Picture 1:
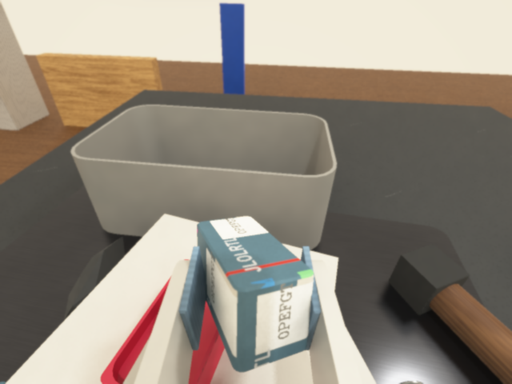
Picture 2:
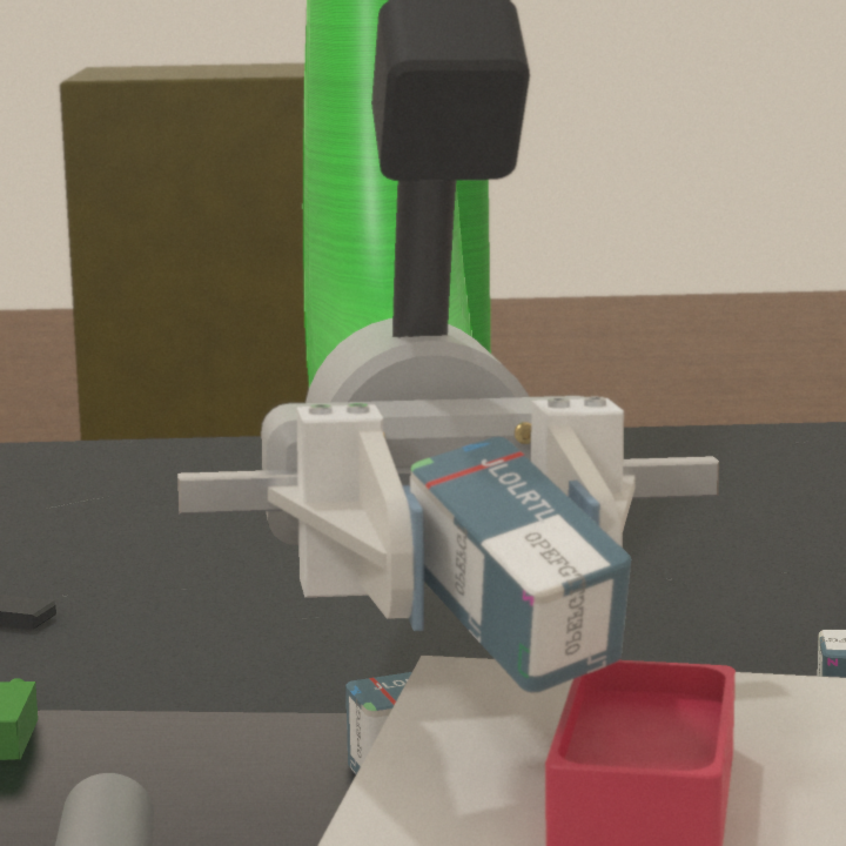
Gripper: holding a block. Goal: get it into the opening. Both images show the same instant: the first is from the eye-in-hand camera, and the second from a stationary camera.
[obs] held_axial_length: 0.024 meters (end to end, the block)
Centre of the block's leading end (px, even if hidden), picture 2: (512, 609)
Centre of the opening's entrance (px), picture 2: (645, 712)
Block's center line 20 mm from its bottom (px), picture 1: (245, 254)
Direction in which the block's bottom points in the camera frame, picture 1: [-0.03, 0.97, 0.26]

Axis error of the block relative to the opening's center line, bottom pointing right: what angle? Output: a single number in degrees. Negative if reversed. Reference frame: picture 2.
-4

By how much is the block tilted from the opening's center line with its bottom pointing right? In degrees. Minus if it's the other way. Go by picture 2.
-4
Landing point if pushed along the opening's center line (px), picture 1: (244, 338)

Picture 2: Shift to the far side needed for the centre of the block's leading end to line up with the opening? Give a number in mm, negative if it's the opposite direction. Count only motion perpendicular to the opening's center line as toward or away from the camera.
-2.0

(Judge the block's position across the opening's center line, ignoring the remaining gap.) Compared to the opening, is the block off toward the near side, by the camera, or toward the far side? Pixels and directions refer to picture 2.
Toward the far side, 2.0 mm.
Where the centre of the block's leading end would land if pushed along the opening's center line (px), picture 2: (512, 706)
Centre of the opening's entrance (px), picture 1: (182, 319)
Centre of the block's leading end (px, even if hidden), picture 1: (244, 308)

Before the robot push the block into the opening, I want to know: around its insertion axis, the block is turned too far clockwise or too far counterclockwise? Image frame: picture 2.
Too far counterclockwise

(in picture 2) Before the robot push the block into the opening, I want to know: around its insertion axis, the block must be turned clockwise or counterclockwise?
Clockwise
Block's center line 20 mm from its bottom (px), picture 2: (517, 526)
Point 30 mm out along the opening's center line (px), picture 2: (647, 564)

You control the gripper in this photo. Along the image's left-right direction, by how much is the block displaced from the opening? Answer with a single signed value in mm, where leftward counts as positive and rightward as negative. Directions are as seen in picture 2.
+25.6 mm

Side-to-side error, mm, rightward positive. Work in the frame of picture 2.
-25.6 mm

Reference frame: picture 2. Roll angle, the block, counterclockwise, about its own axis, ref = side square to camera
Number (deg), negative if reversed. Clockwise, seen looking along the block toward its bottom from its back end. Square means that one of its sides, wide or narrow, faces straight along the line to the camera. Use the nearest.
35
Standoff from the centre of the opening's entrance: 20.0 mm

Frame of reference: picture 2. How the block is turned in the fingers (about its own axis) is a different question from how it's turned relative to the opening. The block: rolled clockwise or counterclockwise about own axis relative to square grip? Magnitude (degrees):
Counterclockwise, 23 deg
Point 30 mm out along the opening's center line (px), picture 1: (170, 270)
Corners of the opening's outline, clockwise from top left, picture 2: (586, 660), (727, 667), (713, 772), (553, 762)

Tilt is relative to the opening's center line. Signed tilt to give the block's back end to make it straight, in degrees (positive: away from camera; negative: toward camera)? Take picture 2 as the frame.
+21°

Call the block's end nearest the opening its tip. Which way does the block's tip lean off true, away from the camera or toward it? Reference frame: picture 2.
Away
